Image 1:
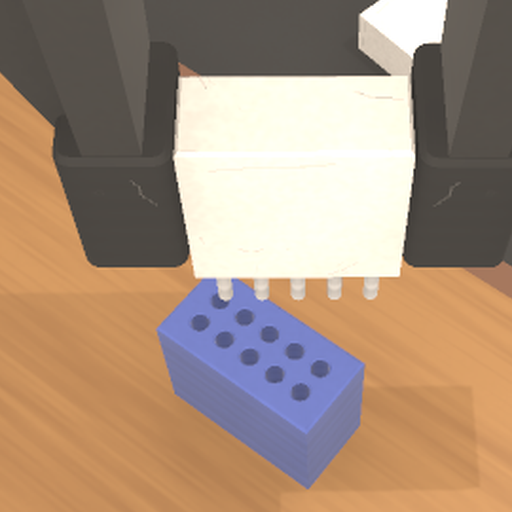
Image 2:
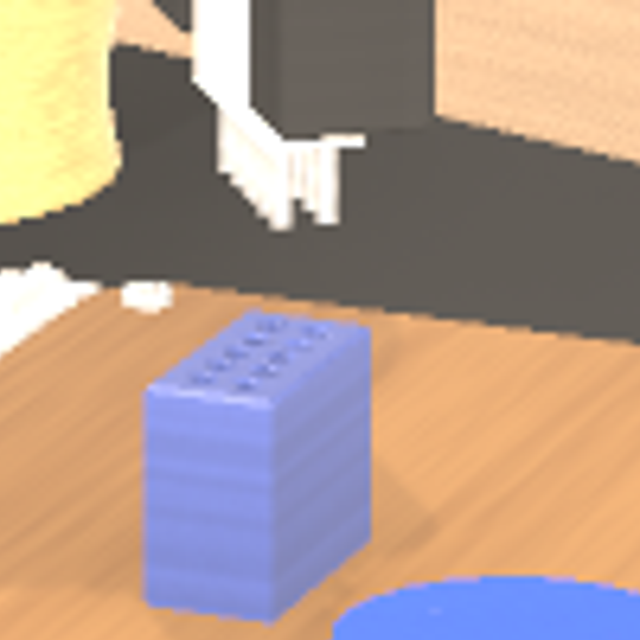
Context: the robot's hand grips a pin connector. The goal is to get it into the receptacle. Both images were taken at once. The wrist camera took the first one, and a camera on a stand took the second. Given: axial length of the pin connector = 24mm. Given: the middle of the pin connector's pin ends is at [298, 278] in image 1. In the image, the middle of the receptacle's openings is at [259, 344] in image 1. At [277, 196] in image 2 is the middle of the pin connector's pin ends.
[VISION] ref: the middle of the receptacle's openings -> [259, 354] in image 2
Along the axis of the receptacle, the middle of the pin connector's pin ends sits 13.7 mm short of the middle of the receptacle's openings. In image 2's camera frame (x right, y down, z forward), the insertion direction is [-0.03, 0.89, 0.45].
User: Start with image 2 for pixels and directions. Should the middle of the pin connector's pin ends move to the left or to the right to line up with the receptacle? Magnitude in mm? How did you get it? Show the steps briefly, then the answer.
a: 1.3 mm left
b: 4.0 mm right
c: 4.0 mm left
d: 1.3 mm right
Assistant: Lower end at [277, 196], receptacle at [259, 354]
Gap along the axis ≈ 13.7 mm
Pushed straight in, it lands at [277, 372]
Its miss has a component of 17.5 px to the right
Scale that way ≈ 13.15 px/mm
Offset = 17.5 / 13.15 = 1.3 mm
=> a

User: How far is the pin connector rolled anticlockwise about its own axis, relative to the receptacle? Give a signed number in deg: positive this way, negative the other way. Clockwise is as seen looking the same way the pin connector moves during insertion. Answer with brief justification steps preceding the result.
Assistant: Across its lower end, its midline runs from [246, 198] to [307, 195]
Matched to the receptacle, that would run from [247, 192] to [306, 201]
So it's rolled about 38° anticlockwise
=> 38

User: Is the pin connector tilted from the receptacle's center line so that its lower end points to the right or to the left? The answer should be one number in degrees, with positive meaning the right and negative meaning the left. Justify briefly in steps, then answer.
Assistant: Lower end at [277, 196]
10 mm back along its center line: [279, 66]
If it were straight, that would be at [277, 66]
The difference has a component of 2.6 px to the right
At about 13.45 px/mm, that's 2.6 / 13.45 = 0.2 mm
Its back end leans asin(0.2 / 10) = 1° that way, so its lower end points to the left
=> -1

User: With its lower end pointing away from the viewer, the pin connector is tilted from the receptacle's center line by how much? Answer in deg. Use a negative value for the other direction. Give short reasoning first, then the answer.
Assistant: If it were straight, the pin connector would be seen about 73° from end-on
It's seen about 73° from end-on
Its back end leans 73 - 73 = 0°
=> 0

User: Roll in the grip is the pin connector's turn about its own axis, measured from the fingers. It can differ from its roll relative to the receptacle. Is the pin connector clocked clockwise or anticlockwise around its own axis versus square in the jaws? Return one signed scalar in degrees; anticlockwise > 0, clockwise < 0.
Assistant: 0

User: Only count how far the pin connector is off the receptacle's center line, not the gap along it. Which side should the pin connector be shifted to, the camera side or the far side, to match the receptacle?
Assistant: The far side, 4.3 mm.

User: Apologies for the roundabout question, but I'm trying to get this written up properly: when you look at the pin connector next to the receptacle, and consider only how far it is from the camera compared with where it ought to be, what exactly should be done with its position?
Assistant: Move it farther from the camera
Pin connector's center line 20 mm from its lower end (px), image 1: [295, 147]
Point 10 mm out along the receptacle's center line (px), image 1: [254, 298]
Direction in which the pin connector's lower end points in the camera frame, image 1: [0.00, 0.45, 0.89]
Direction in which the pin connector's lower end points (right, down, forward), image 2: [-0.05, 0.89, 0.45]
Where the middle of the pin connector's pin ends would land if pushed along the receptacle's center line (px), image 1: [300, 343]
